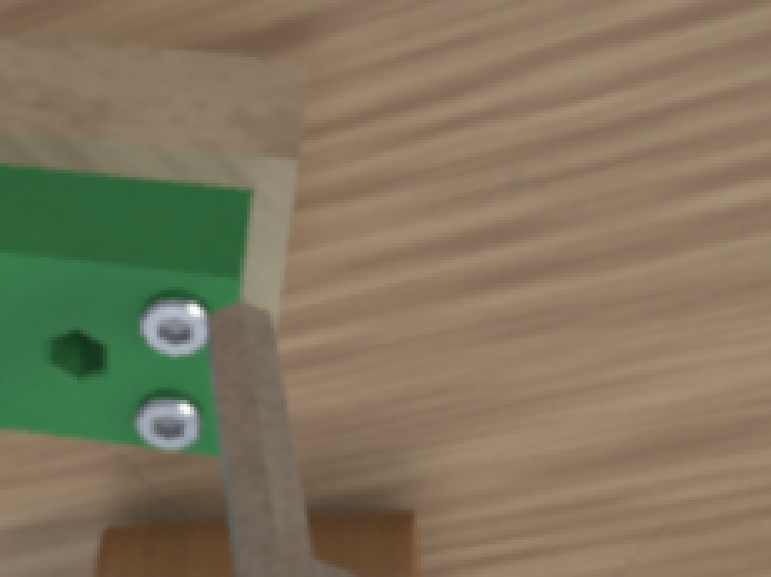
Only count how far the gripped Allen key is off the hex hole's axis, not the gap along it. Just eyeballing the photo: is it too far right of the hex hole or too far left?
It's too far right.
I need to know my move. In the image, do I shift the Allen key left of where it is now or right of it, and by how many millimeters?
Left of it, 14.0 mm
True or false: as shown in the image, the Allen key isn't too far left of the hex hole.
True
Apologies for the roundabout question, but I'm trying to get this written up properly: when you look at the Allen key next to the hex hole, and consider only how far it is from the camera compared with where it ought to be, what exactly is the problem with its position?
It's too close to the camera
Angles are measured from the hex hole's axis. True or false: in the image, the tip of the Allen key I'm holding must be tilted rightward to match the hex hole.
True
